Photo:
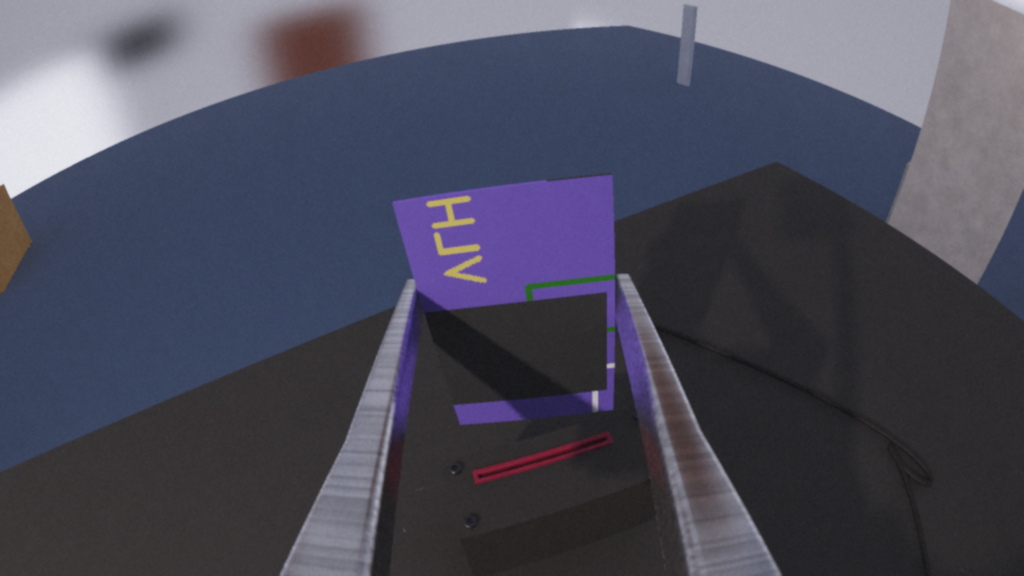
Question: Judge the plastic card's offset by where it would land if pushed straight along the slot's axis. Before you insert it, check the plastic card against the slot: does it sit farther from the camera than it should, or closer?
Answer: Closer
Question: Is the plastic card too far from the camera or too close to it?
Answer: Too close to the camera, by 1.4 mm.
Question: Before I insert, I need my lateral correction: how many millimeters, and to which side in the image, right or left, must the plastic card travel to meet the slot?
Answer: 3.8 mm, right
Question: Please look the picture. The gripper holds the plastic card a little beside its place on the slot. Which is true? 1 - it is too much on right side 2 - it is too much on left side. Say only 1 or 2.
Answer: 2
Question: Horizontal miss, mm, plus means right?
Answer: -3.8 mm
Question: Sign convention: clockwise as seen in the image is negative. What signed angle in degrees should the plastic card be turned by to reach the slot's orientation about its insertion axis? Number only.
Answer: 16
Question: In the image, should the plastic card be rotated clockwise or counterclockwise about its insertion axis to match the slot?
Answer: counterclockwise
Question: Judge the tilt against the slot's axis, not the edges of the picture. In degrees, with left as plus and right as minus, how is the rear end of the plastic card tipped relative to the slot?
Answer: +6°
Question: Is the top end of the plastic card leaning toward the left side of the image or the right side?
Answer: Left side
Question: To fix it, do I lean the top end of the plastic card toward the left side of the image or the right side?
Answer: Right side
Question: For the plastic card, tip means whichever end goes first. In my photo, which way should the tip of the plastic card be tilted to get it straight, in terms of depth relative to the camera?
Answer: Away from the camera
